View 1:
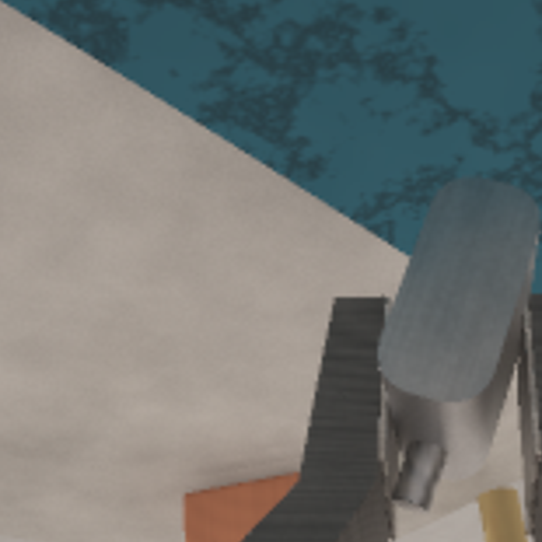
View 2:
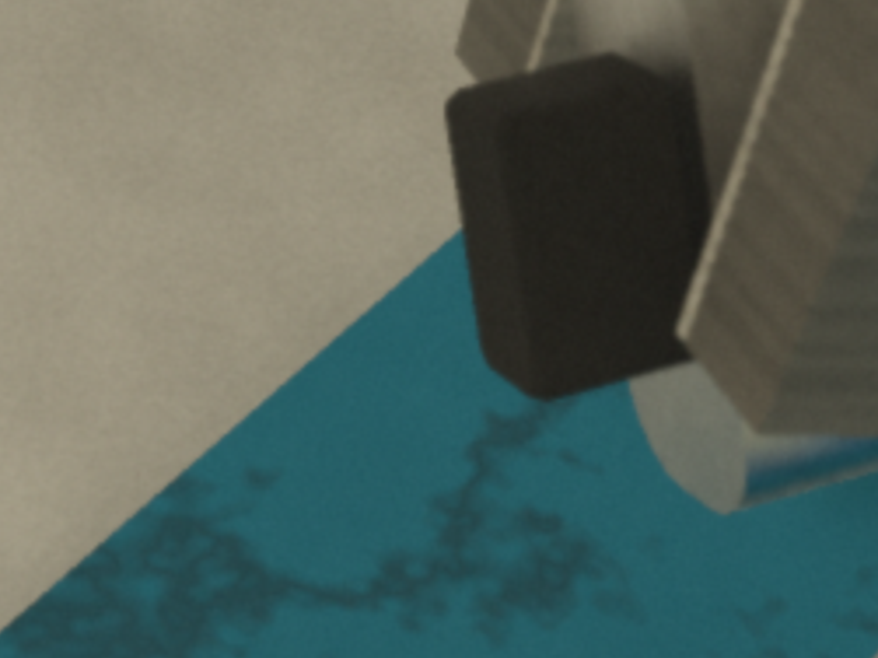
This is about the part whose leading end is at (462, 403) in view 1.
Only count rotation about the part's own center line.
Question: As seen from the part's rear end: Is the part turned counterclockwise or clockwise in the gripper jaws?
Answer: Clockwise
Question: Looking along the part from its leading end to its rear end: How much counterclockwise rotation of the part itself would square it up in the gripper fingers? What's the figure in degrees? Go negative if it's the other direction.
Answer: -18
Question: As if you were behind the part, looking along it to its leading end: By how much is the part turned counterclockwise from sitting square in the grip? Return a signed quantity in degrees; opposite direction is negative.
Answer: -18
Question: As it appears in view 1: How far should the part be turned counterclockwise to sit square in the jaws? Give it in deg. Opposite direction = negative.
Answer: 18
